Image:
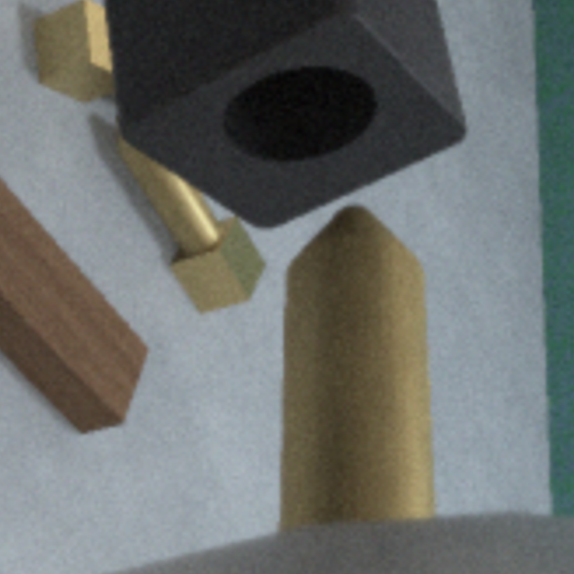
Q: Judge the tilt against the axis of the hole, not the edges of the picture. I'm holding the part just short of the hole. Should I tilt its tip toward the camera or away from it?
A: Toward the camera.
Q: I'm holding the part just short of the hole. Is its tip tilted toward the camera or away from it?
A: Away from the camera.
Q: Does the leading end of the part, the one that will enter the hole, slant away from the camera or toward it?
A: away
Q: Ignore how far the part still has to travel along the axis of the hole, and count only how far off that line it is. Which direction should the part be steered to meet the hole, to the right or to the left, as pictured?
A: It should be steered to the left.
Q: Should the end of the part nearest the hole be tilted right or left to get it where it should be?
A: left
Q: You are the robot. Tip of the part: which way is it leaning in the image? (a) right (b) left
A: a
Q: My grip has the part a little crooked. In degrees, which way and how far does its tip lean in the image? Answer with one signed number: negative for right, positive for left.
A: -8°
